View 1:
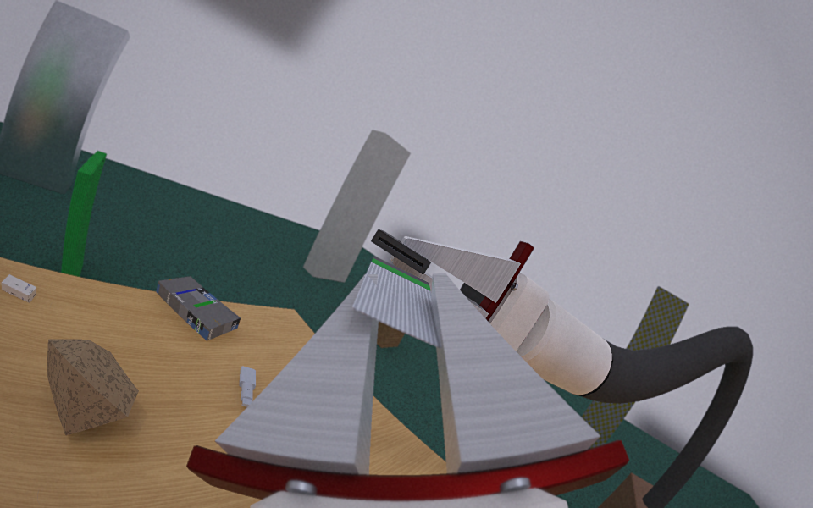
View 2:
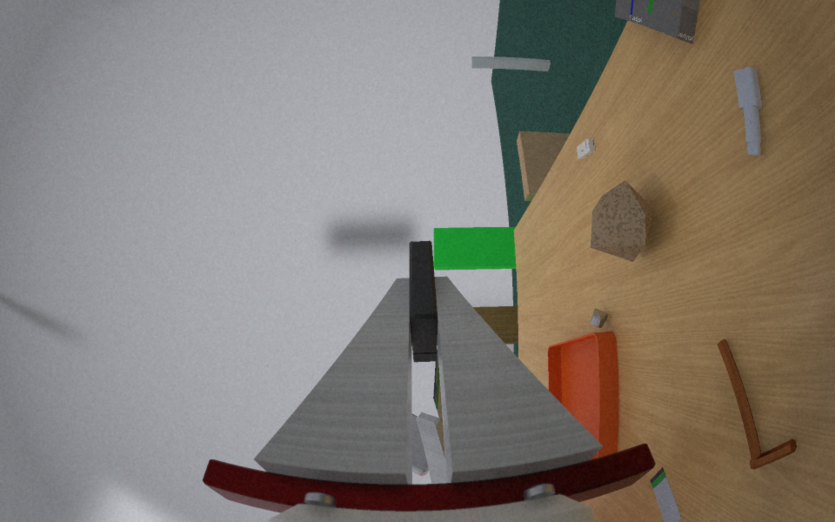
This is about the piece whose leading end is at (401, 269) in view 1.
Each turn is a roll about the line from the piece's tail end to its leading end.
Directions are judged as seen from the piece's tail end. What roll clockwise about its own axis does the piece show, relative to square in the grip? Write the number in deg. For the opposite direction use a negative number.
+28
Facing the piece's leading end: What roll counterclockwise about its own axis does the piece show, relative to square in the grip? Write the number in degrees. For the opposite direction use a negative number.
+28
